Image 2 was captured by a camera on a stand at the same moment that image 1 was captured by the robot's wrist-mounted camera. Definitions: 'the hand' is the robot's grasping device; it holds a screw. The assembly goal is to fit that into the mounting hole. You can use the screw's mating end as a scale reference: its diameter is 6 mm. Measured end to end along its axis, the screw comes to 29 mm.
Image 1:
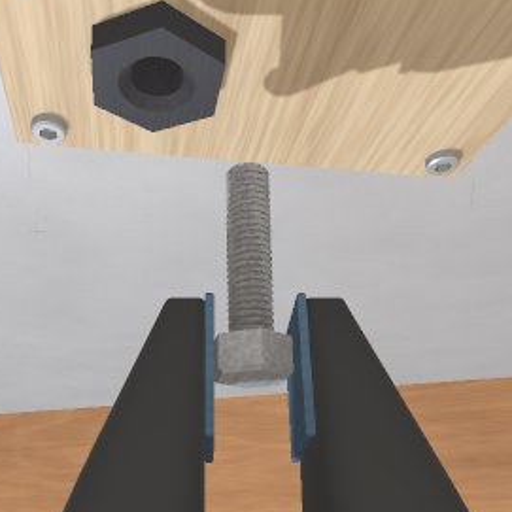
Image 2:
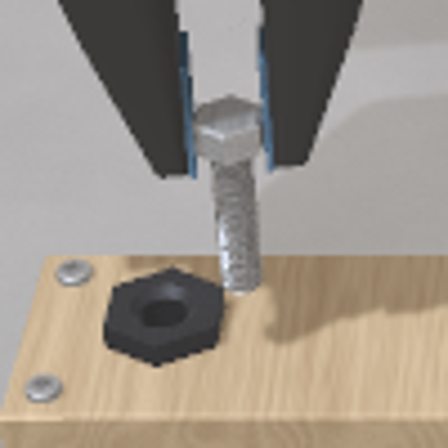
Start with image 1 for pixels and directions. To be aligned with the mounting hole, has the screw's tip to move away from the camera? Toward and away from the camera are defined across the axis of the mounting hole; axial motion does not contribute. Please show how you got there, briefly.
Image 1: tip at (247, 174), mounting hole at (156, 86)
Image 2: tip at (242, 282), mounting hole at (163, 306)
Let g be the gap along the axis, d the offset away from image 1's camera, and s the offset to the right in image 1
s ≈ 11.9 mm
In image 1 it looks 10.2 mm out along the axis: 0.76 g + 0.64 d - 0.06 s = 10.2
In image 2 it looks 2.0 mm out along the axis: 0.8 g - 0.6 d - 0.04 s = 2.0
Solving: g = 8.4 mm, d = 7.1 mm
Answer: No
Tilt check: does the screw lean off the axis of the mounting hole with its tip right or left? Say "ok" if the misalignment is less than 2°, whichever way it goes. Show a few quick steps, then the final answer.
Tip at (247, 174)
20 mm back along its center line: (250, 311)
If it were straight, that would be at (250, 311)
The difference has a component of 0.0 px right
At about 7.82 px/mm, that's 0.0 / 7.82 = 0.0 mm
Its back end leans asin(0.0 / 20) = 0° that way
Answer: ok
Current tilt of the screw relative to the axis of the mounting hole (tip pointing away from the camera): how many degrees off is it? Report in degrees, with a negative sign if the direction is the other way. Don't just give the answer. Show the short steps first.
Tip at (247, 174)
20 mm back along its center line: (250, 311)
If it were straight, that would be at (250, 311)
The difference has a component of 0.0 px away from the camera
At about 2.83 px/mm, that's 0.0 / 2.83 = 0.0 mm
Its back end leans asin(0.0 / 20) = 0° that way
Answer: 0
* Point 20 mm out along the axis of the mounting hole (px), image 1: (153, 226)
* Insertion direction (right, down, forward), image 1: [0.00, -0.96, 0.26]
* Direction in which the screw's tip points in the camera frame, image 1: [0.00, -0.96, 0.26]
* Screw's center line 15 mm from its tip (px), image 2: (234, 196)
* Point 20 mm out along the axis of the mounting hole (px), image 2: (151, 193)
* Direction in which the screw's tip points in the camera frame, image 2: [0.02, 0.88, 0.47]
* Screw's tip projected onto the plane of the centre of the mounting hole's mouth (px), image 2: (246, 328)
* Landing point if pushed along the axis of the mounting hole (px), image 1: (245, 122)
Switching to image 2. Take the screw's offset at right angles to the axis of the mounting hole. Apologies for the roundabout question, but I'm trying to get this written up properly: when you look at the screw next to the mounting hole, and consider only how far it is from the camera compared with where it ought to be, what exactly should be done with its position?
Move it farther from the camera
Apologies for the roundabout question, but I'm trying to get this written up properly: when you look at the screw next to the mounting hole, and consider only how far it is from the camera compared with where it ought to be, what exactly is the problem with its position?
It's too close to the camera
